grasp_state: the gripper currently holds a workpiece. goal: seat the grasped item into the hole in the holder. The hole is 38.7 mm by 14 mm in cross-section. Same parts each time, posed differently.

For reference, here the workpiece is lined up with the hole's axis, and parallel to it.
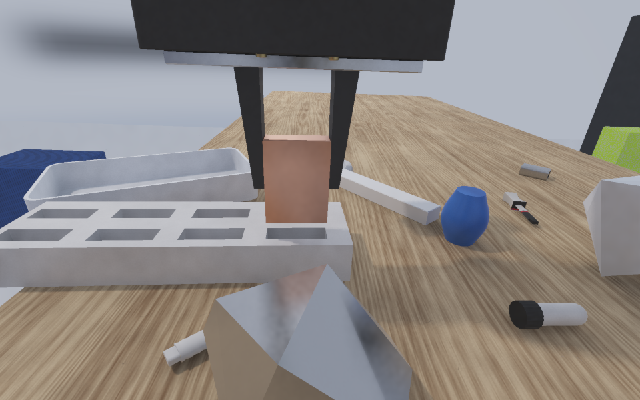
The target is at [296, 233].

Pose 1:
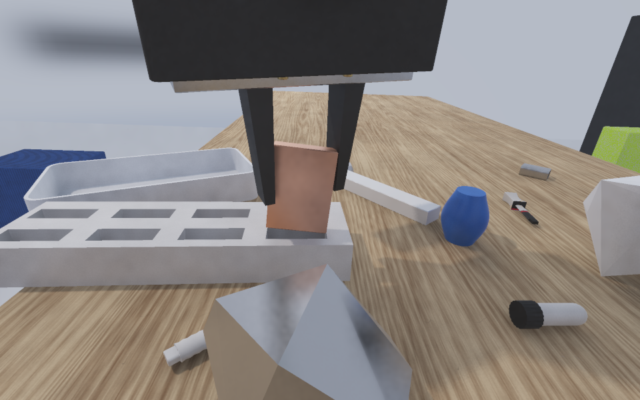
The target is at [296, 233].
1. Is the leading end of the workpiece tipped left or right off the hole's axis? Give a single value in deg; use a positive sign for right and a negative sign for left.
-5.5

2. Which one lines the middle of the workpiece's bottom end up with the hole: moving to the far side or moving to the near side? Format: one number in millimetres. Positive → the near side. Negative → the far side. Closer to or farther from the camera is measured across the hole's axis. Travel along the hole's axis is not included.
0.0

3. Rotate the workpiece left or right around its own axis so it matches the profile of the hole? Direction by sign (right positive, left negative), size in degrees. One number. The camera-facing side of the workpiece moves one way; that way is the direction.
+2.4

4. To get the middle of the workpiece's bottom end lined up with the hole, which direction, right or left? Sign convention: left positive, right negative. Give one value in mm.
0.0
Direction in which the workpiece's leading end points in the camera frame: [-0.13, 0.93, 0.34]
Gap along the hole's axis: 4.9 mm

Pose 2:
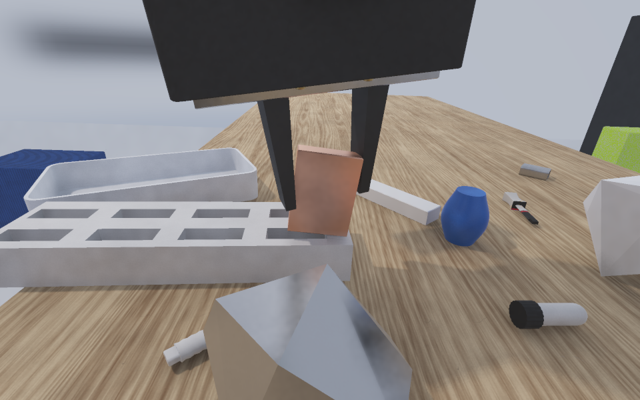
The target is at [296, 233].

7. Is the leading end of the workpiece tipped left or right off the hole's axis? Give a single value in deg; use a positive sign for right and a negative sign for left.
-6.8

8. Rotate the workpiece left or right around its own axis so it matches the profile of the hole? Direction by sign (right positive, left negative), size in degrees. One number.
+0.5

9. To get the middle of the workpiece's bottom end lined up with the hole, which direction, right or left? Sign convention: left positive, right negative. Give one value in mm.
+13.0
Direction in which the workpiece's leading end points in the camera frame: [-0.15, 0.90, 0.40]
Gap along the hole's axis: 3.4 mm

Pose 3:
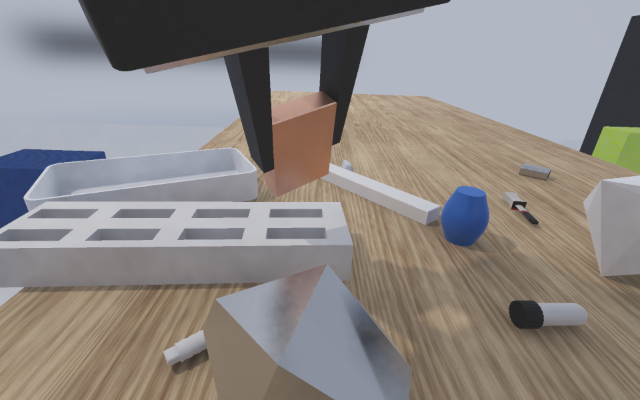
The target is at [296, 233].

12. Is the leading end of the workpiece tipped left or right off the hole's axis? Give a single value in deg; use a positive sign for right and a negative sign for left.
-0.3

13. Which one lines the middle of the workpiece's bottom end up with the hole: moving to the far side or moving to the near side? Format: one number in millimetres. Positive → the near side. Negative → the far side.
+6.0

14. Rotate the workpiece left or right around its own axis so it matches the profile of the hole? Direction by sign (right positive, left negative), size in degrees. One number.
-31.9

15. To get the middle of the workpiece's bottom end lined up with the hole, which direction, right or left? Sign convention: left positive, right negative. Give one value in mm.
+0.5
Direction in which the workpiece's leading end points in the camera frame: [-0.06, 0.65, 0.76]
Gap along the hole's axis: 34.9 mm

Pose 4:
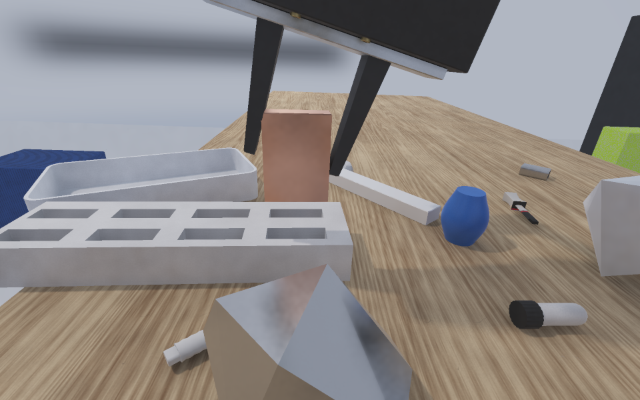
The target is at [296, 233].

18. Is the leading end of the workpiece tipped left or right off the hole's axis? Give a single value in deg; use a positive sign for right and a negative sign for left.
+0.1

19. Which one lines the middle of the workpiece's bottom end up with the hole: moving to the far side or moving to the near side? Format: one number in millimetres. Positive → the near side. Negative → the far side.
+0.4

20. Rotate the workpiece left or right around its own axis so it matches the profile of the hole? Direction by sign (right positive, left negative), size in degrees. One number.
0.0

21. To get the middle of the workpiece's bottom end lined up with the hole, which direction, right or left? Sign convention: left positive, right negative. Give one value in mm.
-0.2
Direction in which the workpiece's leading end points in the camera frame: [-0.03, 0.91, 0.42]
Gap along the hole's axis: 24.9 mm

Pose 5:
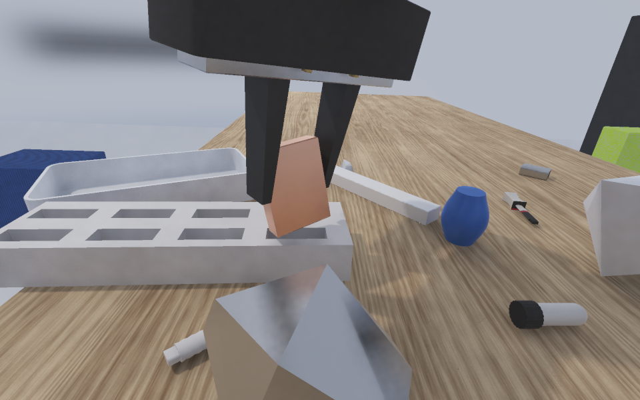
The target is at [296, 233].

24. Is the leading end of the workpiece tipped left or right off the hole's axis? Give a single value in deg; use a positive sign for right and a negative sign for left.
+10.9

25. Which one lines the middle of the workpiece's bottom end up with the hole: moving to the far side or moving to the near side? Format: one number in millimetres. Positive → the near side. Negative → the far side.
-1.5

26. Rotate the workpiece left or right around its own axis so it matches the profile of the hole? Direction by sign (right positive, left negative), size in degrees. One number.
-27.2

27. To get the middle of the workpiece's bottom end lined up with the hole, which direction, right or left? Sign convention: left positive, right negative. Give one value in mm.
+2.5
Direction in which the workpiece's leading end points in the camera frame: [0.16, 0.92, 0.37]
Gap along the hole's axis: 7.7 mm

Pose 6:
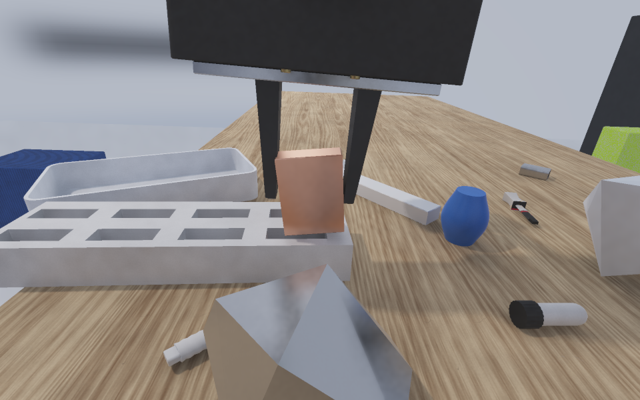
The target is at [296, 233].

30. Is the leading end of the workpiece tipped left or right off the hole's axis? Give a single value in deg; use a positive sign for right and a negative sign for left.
+5.4

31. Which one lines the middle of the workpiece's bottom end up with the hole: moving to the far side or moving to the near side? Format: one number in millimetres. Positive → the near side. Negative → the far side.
+1.1

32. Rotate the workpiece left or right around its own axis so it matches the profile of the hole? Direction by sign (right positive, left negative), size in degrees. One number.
+2.4

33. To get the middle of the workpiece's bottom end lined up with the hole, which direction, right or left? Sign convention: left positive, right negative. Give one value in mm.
+11.5
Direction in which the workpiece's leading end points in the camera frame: [0.06, 0.87, 0.48]
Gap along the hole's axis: 2.9 mm

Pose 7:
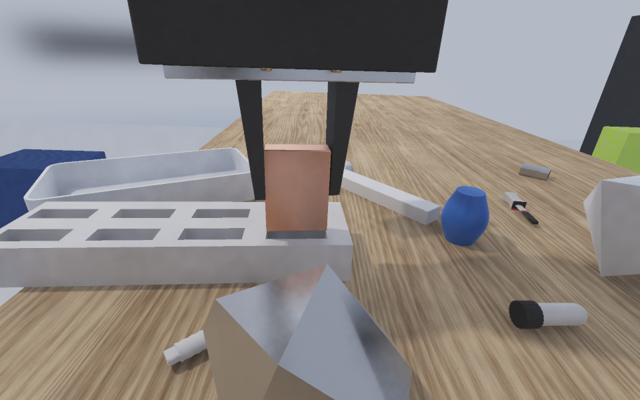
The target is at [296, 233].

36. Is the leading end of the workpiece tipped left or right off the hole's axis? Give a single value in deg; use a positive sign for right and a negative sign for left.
0.0

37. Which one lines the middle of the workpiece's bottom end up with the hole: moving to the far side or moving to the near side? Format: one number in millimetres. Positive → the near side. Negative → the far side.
+0.1

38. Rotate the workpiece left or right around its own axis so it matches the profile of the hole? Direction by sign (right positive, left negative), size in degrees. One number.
-1.2

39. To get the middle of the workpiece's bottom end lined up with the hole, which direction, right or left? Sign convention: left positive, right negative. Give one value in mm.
0.0
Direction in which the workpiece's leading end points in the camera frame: [-0.04, 0.91, 0.42]
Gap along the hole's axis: 4.9 mm
